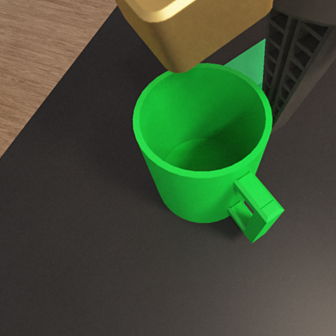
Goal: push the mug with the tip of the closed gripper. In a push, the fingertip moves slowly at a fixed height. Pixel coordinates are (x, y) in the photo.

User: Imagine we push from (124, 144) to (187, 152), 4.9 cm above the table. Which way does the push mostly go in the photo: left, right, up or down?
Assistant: right

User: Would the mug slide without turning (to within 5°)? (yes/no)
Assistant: yes
